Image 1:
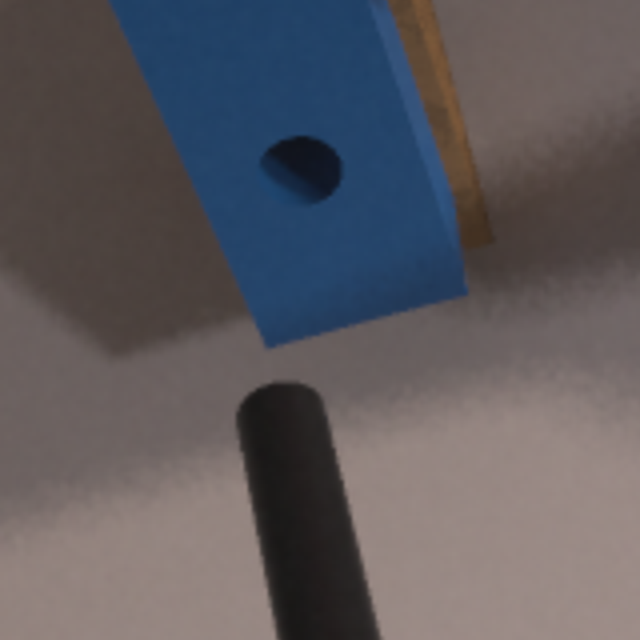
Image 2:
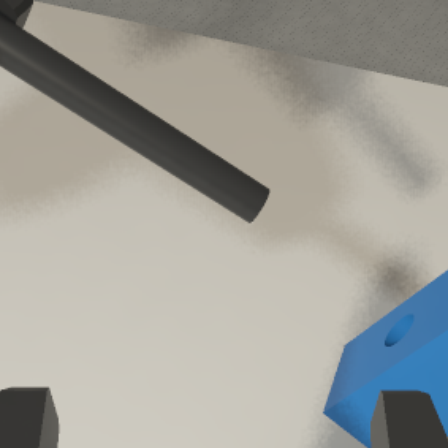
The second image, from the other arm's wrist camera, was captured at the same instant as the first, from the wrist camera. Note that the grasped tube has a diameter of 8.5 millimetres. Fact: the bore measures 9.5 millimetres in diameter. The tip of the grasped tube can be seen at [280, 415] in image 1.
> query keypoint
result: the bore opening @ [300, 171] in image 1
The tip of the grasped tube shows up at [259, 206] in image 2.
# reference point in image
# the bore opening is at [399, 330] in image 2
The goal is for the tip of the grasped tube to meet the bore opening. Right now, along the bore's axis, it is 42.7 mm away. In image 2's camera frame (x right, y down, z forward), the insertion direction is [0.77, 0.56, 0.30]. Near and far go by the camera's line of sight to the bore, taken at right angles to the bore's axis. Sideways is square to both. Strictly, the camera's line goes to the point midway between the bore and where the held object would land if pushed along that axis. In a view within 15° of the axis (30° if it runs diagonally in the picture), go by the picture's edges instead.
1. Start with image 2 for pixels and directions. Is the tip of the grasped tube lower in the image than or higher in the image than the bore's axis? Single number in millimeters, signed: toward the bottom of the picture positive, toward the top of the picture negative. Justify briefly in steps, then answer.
Tip at [259, 206], bore at [399, 330]
Gap along the axis ≈ 42.7 mm
Pushed straight in, it lands at [398, 324]
Its miss has a component of 4.0 px toward the top of the picture
Scale that way ≈ 4.42 px/mm
Offset = 4.0 / 4.42 = 0.9 mm
Answer: -0.9

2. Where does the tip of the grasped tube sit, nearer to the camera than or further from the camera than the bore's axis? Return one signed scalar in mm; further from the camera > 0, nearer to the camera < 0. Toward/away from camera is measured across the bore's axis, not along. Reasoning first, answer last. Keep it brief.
Image 2: tip at [259, 206], bore at [399, 330]
Image 1: tip at [280, 415], bore at [300, 171]
Let g be the gap along the axis, d the offset away from image 2's camera, and s the offset downward in image 2
s ≈ -0.9 mm
In image 2 it looks 41.0 mm out along the axis: 0.93 g + 0.35 d = 41.0
In image 1 it looks -2.5 mm across the axis (right is positive): -0.61 d + 0.79 s = -2.5
Solving: g = 43.0 mm, d = 2.9 mm
Answer: 2.9

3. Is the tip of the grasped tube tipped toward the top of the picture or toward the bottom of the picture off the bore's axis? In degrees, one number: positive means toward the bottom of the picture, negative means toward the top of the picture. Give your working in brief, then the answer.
Tip at [259, 206]
50 mm back along its center line: [52, 74]
If it were straight, that would be at [70, 45]
The difference has a component of 33.1 px toward the bottom of the picture
At about 5.09 px/mm, that's 33.1 / 5.09 = 6.5 mm
Its tail end leans asin(6.5 / 50) = 7° that way, so its tip points toward the top of the picture
Answer: -7

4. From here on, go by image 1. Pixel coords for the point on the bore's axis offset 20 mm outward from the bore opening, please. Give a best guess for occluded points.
[302, 267]

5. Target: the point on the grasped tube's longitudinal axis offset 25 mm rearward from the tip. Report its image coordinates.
[321, 605]

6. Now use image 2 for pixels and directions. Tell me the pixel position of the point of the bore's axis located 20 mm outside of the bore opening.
[335, 276]

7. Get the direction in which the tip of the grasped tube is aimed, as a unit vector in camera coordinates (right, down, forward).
[0.84, 0.45, 0.30]

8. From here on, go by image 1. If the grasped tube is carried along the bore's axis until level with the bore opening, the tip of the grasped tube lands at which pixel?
[277, 186]

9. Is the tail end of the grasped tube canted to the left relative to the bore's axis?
no

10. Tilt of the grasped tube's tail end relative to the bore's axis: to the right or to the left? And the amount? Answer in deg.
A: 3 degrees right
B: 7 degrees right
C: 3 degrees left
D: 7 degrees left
B
